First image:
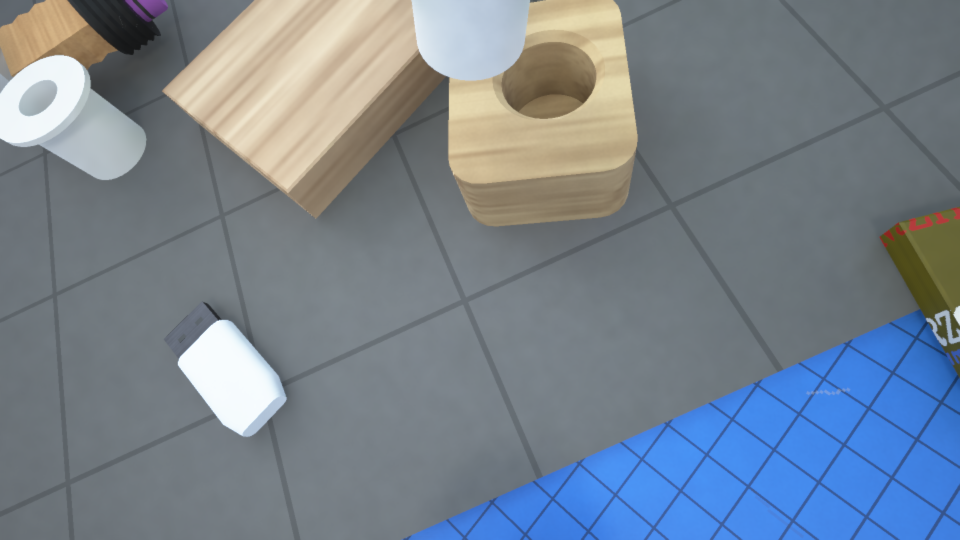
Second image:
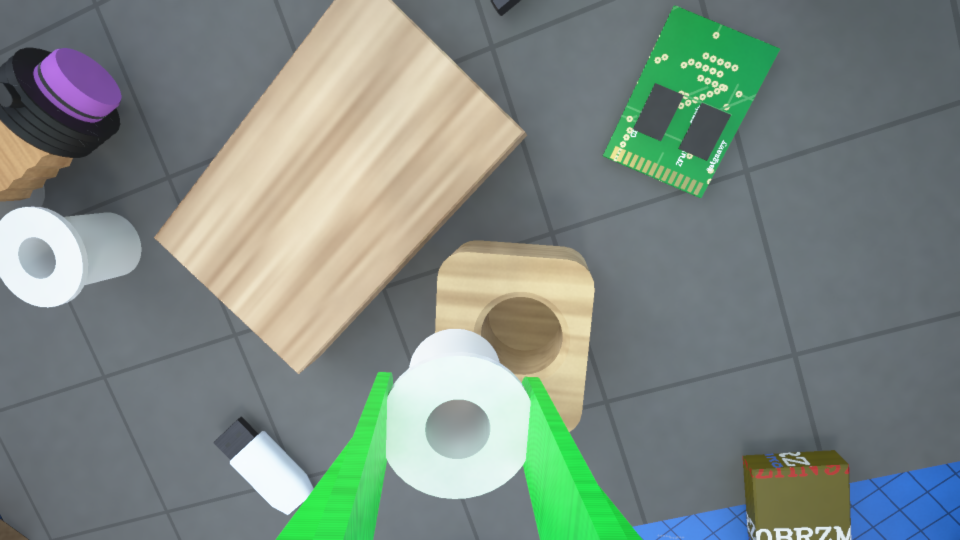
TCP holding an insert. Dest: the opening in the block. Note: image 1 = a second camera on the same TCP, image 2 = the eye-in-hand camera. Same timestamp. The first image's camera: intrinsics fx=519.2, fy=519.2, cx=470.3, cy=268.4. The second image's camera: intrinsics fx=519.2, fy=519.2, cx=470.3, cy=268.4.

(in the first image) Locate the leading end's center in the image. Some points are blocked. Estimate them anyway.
[470, 36]
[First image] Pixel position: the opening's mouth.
[547, 73]
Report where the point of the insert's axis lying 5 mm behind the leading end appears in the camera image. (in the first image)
[470, 17]
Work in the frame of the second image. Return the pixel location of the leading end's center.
[455, 372]
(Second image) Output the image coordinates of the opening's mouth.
[520, 338]
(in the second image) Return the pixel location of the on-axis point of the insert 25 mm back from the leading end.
[457, 422]
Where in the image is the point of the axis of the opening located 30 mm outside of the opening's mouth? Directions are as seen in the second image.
[514, 382]
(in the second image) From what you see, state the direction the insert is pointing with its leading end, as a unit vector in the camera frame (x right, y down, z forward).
[-0.05, -0.21, 0.98]
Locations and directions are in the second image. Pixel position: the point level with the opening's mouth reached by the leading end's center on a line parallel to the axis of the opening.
[466, 346]
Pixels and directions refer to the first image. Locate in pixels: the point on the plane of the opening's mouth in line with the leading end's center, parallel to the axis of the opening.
[485, 95]
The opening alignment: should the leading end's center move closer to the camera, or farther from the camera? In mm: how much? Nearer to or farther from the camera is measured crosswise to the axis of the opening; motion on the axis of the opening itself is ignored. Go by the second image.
Closer, 7.1 mm
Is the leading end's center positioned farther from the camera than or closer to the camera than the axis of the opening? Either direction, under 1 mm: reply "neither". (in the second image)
Farther
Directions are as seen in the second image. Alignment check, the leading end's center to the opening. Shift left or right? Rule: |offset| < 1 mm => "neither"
Right
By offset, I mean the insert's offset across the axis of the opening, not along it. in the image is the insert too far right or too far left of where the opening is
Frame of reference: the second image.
too far left
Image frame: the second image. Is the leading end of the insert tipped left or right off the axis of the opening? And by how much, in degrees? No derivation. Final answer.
Left, 11°
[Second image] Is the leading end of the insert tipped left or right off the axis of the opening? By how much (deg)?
Left, 11°
